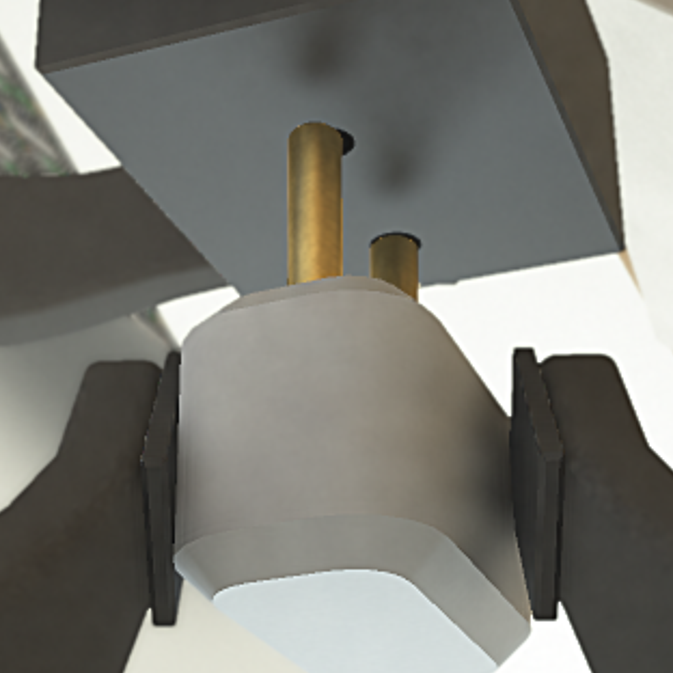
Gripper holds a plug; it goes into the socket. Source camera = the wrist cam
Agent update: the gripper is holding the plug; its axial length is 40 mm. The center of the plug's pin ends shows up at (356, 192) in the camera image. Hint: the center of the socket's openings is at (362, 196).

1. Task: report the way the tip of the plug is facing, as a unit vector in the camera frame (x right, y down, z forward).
[-0.01, -0.90, 0.44]

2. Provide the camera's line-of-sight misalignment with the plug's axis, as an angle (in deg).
57

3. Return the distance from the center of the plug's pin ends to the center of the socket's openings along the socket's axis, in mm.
3

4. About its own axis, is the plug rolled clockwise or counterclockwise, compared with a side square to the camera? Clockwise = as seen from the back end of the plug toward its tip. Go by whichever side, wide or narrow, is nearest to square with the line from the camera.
counterclockwise

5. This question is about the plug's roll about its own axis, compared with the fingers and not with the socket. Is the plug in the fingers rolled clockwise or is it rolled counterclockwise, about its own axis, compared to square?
counterclockwise

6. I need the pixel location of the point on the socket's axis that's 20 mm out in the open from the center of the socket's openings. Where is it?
(366, 397)

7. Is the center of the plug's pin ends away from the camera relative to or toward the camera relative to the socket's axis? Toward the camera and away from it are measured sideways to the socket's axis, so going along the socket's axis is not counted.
toward

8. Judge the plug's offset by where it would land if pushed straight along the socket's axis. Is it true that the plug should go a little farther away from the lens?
Yes

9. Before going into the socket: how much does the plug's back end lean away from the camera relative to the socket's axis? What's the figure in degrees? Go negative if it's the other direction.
-2

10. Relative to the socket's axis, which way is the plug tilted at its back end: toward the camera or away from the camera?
toward

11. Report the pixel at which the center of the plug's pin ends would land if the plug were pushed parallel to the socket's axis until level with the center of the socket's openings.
(355, 162)

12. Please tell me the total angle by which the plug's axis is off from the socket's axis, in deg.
2
